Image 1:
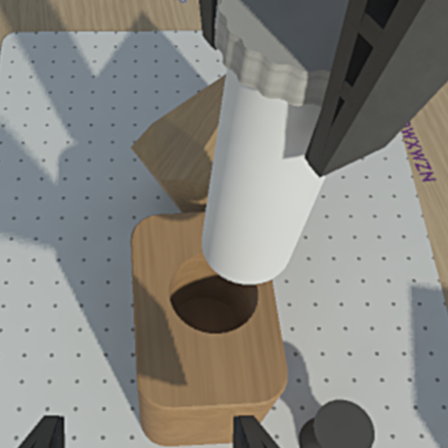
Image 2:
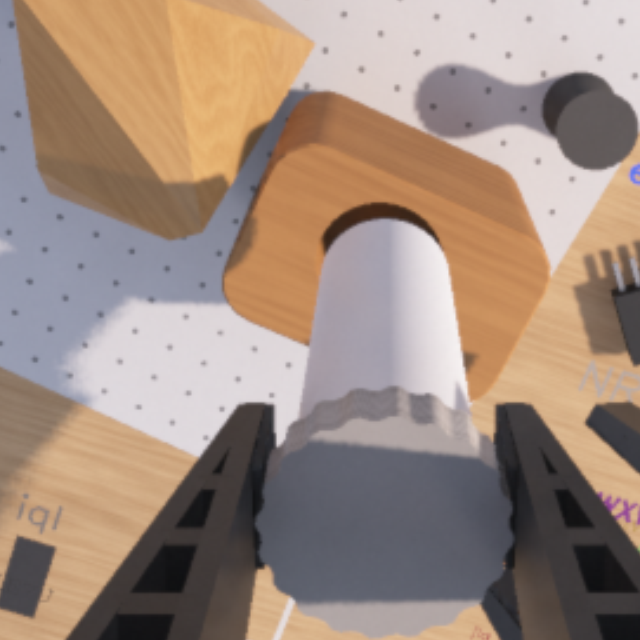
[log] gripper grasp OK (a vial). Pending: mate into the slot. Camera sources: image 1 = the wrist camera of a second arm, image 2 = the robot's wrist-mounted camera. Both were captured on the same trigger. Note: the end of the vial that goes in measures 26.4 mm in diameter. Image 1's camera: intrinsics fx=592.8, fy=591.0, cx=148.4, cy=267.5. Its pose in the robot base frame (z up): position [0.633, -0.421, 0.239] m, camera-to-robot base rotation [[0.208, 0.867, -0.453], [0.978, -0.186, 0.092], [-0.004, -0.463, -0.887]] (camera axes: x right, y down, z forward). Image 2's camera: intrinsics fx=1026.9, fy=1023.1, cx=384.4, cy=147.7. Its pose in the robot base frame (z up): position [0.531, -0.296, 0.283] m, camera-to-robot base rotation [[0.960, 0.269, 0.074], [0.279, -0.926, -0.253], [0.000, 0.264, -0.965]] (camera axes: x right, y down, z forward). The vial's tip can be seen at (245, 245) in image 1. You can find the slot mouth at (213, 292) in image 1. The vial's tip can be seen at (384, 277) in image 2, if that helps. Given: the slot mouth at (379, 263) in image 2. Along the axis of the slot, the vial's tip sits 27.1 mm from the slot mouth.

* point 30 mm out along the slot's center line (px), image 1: (223, 248)
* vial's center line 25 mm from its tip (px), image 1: (259, 198)
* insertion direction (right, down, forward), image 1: [0.00, 0.46, 0.89]
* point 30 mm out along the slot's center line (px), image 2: (378, 317)
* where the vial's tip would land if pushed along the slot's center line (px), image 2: (384, 232)
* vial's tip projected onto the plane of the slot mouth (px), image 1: (234, 285)
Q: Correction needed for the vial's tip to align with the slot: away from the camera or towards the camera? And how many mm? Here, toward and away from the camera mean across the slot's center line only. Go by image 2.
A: away, 7.5 mm
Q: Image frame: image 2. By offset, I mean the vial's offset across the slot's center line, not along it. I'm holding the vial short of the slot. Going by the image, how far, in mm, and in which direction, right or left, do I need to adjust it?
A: 1.2 mm, left
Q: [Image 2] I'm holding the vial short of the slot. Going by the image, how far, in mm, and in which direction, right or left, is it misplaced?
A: 1.2 mm, right
